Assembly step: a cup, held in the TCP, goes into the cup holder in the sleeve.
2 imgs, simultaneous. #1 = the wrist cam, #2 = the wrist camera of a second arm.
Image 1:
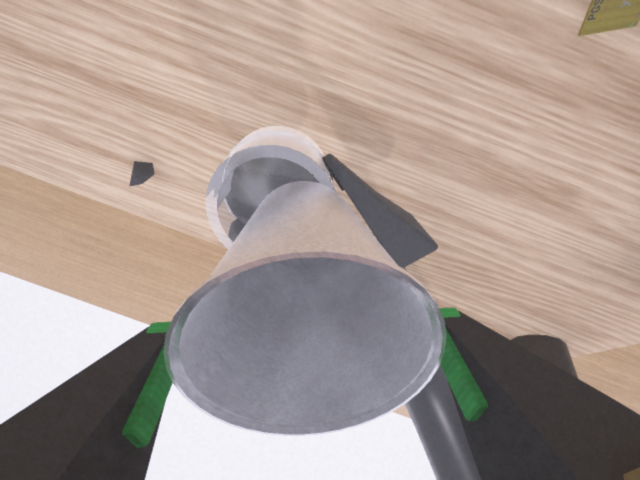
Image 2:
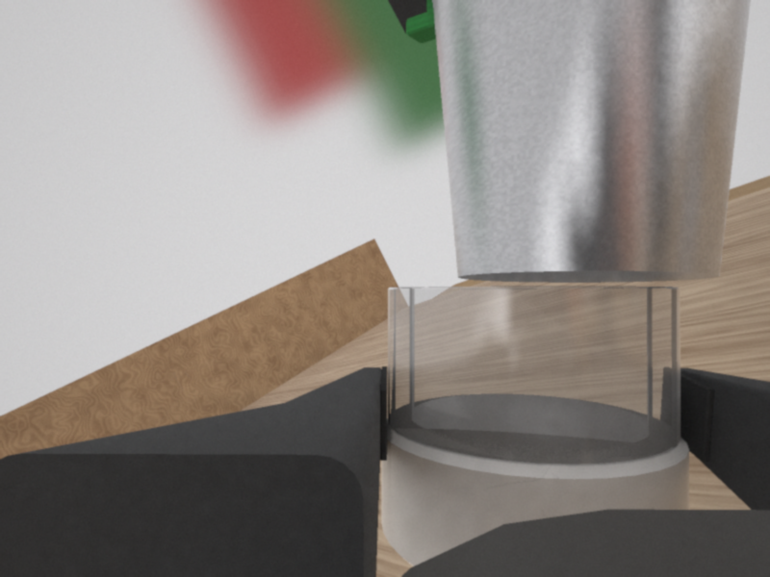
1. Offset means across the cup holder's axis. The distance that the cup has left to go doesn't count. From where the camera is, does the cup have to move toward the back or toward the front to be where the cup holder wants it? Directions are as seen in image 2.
back
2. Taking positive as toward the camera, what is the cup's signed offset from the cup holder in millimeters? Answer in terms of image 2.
+12.4 mm
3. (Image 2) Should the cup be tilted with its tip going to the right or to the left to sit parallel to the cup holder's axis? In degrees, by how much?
0.3° right
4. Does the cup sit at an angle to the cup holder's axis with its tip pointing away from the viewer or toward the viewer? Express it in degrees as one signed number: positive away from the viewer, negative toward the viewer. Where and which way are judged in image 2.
-1.2
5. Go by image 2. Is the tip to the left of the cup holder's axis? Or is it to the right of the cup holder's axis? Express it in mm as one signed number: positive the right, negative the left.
11.6
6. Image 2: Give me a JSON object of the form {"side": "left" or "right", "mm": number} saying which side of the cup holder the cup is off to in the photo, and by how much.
{"side": "right", "mm": 11.6}
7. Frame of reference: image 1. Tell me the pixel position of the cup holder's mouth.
(274, 213)
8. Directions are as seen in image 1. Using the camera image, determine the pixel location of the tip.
(304, 229)
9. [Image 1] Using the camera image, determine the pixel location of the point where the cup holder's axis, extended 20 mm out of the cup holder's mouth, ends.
(270, 232)
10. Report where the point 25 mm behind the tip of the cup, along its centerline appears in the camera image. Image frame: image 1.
(305, 255)
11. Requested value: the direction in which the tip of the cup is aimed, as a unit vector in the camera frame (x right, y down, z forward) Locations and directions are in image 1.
[-0.07, -0.49, 0.87]
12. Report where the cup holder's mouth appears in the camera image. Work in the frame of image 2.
(523, 287)
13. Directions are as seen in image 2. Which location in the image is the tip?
(578, 277)
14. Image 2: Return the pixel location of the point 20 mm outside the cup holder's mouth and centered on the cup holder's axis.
(523, 204)
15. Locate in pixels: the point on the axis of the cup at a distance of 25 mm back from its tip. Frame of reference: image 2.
(578, 159)
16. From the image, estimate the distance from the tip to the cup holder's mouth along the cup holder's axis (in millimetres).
1.9
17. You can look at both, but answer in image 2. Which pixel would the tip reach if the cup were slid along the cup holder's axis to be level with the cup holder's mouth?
(578, 287)
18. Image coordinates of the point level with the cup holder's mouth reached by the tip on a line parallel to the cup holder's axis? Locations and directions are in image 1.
(304, 227)
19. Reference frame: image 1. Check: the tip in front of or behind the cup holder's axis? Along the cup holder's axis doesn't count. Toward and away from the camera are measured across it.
behind
